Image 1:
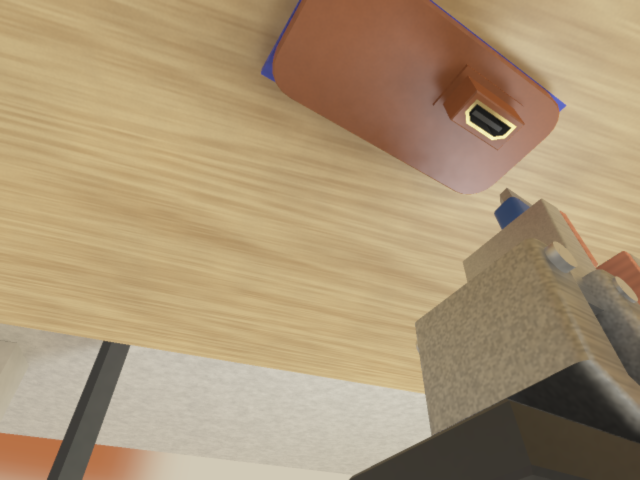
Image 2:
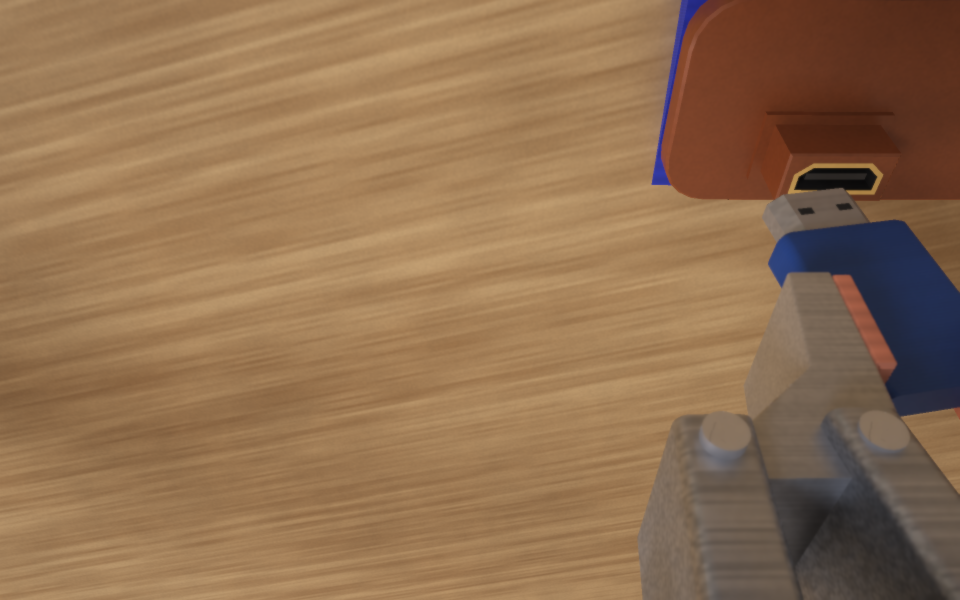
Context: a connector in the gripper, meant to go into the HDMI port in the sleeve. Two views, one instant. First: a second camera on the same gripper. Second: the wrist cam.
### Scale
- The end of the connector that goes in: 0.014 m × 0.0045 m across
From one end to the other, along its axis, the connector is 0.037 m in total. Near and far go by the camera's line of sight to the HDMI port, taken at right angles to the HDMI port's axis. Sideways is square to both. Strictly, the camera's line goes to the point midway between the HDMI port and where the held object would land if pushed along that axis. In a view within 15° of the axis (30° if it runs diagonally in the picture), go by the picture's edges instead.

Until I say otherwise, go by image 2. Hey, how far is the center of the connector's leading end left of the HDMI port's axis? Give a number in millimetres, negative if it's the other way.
5.6

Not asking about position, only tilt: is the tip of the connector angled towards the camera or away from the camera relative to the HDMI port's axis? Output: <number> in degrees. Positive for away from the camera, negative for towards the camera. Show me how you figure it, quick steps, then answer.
If it were straight, the connector would be seen about 43° from end-on
It's seen about 53° from end-on
Its tail end leans 53 - 43 = 10° away from the camera, so its tip points towards the camera
So: -10

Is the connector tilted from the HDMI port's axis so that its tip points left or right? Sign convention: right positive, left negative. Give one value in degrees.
-4

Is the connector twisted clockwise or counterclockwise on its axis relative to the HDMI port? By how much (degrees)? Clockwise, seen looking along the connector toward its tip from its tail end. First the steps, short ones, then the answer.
Across its tip, its midline runs from [765, 205] to [848, 196]
Matched to the HDMI port, that would run from [765, 205] to [848, 196]
So it's rolled about 0°
So: 0°

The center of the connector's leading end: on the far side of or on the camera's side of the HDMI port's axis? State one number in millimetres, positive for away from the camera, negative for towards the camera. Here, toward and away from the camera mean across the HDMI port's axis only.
-16.2
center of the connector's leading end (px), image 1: [518, 205]
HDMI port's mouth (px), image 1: [488, 122]
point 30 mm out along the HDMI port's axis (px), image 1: [525, 185]
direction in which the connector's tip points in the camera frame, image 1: [0.08, -0.57, 0.82]
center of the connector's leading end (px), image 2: [807, 201]
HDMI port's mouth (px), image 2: [837, 179]
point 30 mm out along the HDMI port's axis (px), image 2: [904, 293]
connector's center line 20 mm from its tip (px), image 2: [872, 297]
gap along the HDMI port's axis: 19.0 mm
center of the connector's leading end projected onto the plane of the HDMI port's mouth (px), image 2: [772, 134]
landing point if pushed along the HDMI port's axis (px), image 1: [497, 166]
